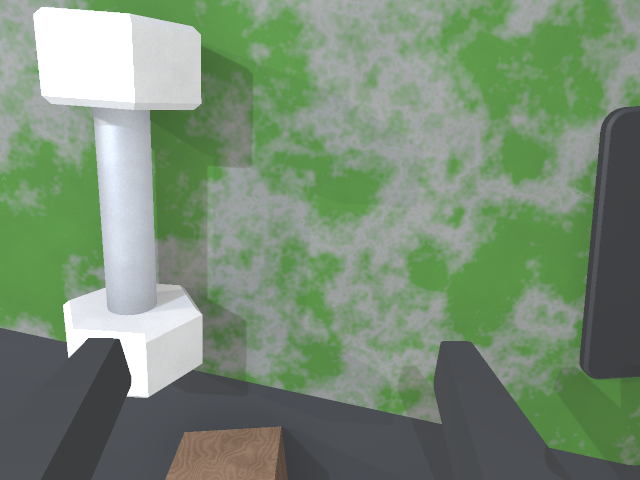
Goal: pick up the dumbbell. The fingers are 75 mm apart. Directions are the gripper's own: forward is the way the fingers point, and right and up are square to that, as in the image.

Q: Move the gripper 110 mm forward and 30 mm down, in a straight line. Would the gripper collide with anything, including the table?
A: No

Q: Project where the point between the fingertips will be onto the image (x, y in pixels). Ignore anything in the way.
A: (302, 228)

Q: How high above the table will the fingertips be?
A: 40 mm

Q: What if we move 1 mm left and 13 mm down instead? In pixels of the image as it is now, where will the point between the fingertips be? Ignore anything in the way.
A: (280, 396)

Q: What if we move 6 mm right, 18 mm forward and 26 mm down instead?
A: (309, 374)
